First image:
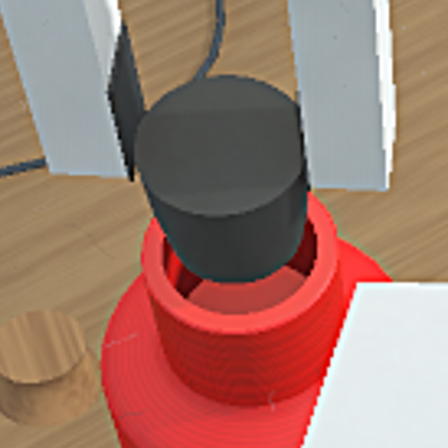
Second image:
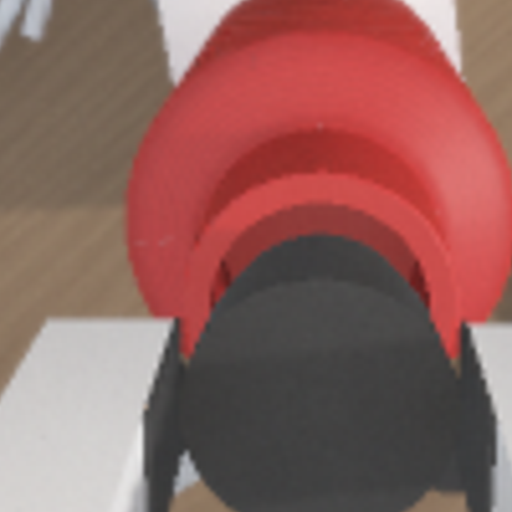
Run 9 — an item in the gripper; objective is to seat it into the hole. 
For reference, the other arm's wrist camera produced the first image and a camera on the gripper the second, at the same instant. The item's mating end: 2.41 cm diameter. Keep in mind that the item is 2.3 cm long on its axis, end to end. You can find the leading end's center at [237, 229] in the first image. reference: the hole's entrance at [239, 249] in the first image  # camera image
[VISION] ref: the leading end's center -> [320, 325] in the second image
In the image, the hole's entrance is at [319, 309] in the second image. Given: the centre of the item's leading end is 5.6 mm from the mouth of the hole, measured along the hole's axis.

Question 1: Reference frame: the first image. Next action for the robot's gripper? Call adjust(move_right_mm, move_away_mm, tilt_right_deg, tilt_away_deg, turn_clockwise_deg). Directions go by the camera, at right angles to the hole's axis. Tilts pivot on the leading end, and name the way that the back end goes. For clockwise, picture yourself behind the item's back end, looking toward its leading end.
adjust(-0.1, -0.1, 0, 0, 0)
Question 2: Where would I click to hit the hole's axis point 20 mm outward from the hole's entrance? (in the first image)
[226, 177]
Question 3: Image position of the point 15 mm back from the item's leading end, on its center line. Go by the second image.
[320, 380]
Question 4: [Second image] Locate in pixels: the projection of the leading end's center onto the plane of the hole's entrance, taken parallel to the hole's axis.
[320, 307]
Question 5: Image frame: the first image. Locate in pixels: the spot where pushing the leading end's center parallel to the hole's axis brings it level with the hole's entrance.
[240, 248]
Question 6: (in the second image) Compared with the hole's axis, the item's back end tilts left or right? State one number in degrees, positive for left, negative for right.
0
